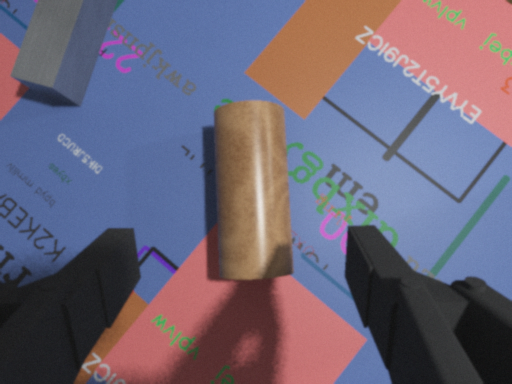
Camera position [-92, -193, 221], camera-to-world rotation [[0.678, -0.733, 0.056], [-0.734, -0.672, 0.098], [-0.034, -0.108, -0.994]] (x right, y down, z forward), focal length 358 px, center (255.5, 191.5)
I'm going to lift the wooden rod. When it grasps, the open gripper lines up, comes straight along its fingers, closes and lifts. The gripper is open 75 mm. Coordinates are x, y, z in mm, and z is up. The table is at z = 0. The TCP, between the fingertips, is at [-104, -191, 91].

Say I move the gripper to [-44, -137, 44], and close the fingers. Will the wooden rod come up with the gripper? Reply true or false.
false

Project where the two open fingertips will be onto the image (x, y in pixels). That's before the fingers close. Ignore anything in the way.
[177, 89] and [323, 86]

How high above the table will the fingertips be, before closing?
44 mm

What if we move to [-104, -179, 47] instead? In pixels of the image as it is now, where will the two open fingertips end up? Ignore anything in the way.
[153, 230] and [307, 229]

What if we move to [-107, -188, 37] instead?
[168, 246] and [315, 245]
